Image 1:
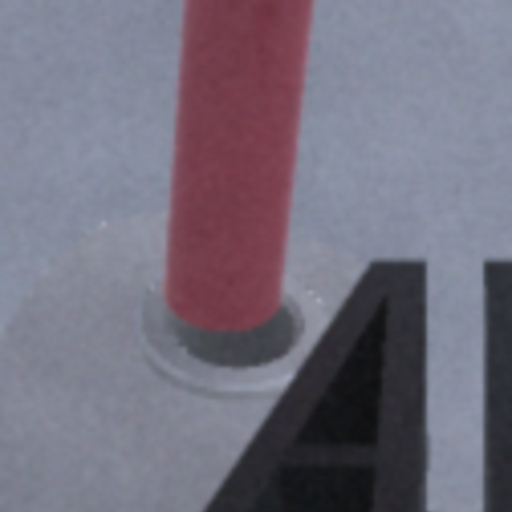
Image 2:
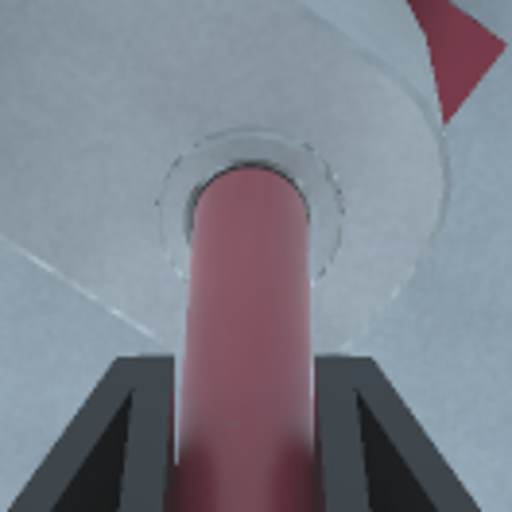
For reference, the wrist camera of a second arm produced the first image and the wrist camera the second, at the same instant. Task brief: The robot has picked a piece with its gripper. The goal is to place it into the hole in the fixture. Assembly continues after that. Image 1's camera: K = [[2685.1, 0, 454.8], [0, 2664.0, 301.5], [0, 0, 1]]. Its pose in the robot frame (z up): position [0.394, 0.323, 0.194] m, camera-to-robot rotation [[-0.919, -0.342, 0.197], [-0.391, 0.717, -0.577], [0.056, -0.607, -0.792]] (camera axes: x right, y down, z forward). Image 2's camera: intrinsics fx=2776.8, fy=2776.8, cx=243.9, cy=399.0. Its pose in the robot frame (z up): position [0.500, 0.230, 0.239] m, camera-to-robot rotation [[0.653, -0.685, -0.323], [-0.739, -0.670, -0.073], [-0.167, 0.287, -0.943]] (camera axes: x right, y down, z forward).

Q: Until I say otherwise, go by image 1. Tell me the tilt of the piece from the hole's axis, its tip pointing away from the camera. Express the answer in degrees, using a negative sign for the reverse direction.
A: 0
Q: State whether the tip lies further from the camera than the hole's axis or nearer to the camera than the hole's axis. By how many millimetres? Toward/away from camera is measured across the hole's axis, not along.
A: Nearer, 0.3 mm
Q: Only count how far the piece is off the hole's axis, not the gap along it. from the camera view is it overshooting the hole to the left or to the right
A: to the left
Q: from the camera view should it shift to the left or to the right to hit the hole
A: to the right
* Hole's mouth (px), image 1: [234, 320]
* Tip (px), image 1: [222, 291]
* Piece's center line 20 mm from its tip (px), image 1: [243, 56]
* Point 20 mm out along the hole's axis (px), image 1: [253, 89]
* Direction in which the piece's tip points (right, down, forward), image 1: [-0.12, 0.74, 0.66]
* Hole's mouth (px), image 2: [250, 222]
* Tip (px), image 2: [250, 222]
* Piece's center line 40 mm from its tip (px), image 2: [245, 464]
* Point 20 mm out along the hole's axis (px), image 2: [250, 327]
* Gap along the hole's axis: 2.8 mm
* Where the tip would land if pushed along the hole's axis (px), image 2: [250, 208]
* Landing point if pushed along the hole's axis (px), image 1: [220, 322]
